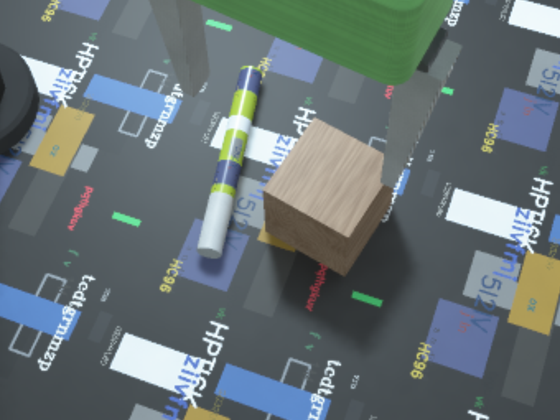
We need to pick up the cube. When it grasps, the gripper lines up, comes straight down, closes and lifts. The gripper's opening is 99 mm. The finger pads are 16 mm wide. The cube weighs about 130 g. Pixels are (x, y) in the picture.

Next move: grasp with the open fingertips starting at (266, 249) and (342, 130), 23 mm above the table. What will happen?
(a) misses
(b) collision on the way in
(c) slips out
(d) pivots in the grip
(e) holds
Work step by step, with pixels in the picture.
Way in: clear.
The fingers overlap it by 37 mm from their tips.
Width at the pads: 60 mm
Once gripped, the pads press on it head-on.
Weight: about 130 g
Center of mass: (329, 197), 18 mm horizontally from the middle of where it's gripped
The pads can hold that.
Answer: e
